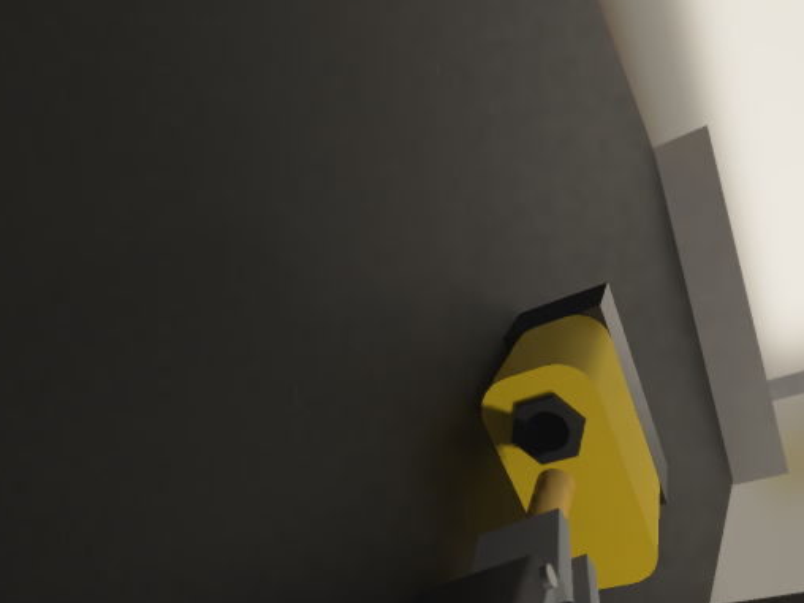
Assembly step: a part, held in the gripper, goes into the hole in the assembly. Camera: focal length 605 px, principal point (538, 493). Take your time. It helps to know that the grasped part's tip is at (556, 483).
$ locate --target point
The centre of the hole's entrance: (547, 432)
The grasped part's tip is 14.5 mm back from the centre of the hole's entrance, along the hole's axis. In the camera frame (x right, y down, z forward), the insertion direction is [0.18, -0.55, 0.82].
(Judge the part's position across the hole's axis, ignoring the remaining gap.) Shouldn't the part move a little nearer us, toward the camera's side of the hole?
Yes
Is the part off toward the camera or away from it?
away
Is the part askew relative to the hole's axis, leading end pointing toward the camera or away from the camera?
toward
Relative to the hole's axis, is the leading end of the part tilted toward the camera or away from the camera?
toward
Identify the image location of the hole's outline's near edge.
(553, 412)
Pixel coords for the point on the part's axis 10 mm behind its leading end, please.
(549, 507)
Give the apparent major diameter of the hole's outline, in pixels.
45
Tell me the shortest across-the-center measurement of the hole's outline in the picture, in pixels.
39
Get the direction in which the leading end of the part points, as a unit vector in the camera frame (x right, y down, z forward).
[0.21, -0.70, 0.69]
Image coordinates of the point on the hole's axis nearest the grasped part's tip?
(538, 456)
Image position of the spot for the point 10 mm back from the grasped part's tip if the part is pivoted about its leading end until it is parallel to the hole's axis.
(550, 502)
